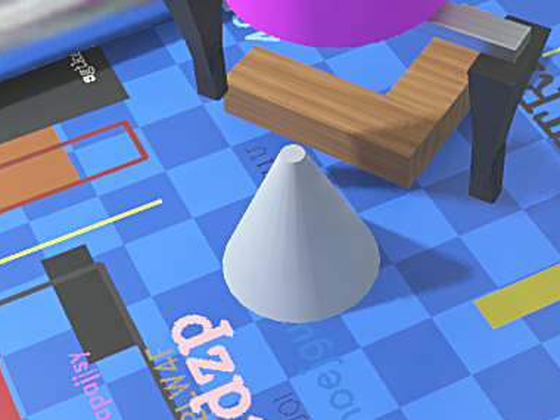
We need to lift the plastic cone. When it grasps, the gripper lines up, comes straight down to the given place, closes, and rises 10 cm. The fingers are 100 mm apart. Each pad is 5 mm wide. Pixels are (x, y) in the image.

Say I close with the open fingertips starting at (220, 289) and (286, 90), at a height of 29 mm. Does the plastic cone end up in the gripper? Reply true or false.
false
